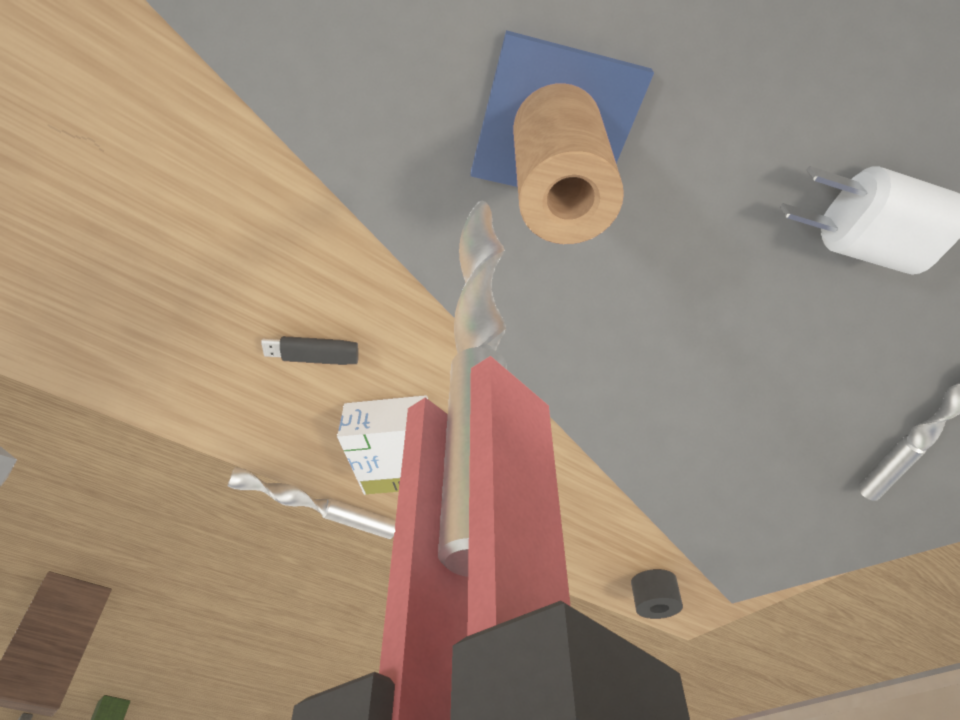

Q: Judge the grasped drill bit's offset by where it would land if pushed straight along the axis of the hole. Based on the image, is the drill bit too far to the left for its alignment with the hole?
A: Yes
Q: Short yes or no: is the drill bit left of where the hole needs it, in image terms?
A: Yes
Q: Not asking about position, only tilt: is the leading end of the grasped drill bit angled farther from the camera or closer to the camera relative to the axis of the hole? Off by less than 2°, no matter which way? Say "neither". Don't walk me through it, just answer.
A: neither
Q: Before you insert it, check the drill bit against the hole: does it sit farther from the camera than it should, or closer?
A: Closer
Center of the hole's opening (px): (571, 201)
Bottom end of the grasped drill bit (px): (482, 219)
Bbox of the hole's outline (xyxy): [547, 179, 595, 221]
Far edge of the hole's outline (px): (572, 221)
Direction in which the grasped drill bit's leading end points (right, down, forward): [0.02, -0.70, 0.71]
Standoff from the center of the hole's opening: 8.8 mm
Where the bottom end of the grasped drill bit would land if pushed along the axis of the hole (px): (482, 199)
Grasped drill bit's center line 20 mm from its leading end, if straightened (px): (482, 271)
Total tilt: 1°
